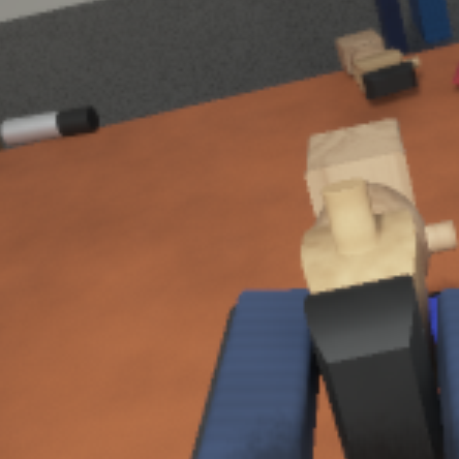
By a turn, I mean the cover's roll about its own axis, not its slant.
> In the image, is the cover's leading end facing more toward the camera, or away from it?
away
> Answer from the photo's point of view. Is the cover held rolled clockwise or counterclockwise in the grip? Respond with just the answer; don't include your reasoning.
counterclockwise
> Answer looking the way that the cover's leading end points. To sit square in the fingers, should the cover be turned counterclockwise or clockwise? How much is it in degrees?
12 degrees clockwise
